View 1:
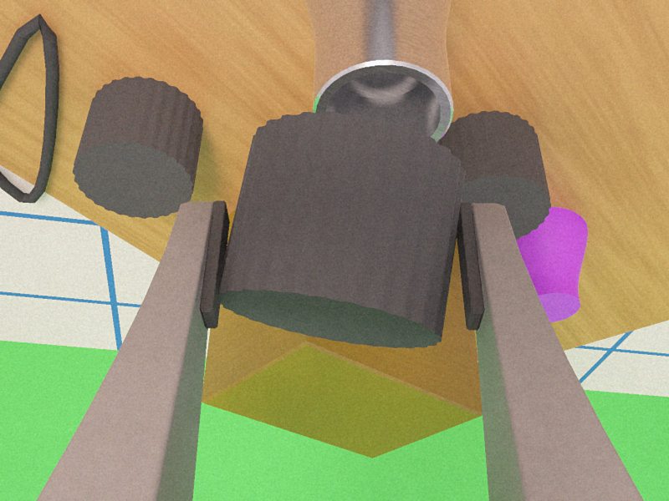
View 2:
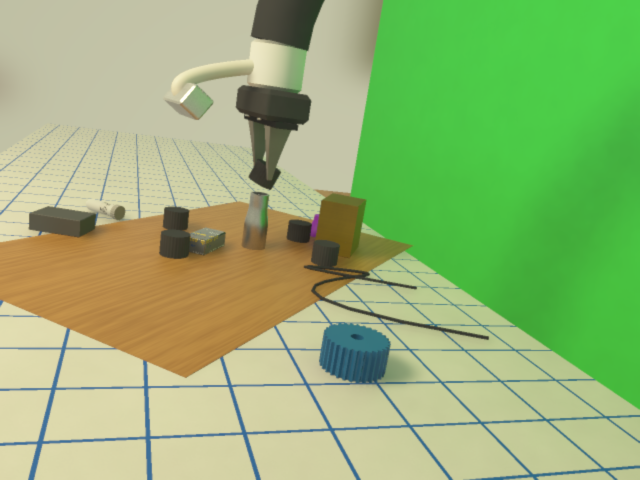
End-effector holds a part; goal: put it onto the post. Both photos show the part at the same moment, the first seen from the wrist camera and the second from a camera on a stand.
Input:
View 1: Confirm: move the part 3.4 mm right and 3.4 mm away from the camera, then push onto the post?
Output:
Not yet. Tilt the part's back end 11 deg right and 19 deg towards the camera, pivoting on its leading end. Then make that move, and slide it straight on.
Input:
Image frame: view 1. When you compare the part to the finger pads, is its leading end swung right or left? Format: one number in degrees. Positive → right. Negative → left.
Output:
10
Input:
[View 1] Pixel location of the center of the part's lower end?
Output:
[358, 162]
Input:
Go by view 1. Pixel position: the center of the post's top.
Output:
[382, 117]
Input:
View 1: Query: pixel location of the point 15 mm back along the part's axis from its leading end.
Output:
[336, 275]
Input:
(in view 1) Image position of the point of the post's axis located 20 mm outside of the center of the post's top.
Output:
[387, 232]
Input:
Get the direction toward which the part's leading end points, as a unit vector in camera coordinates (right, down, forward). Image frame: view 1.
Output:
[0.18, -0.94, 0.28]
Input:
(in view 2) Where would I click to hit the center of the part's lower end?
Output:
[259, 183]
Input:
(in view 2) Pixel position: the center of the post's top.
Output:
[260, 193]
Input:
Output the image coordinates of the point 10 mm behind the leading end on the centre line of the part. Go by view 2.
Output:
[264, 174]
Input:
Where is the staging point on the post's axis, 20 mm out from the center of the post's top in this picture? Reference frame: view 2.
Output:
[262, 174]
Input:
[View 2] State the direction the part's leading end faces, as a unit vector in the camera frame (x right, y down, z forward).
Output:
[-0.51, 0.83, 0.22]
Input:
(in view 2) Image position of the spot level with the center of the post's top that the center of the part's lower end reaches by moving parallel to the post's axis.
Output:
[258, 194]
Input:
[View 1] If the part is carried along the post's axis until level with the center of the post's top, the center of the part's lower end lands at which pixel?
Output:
[357, 99]
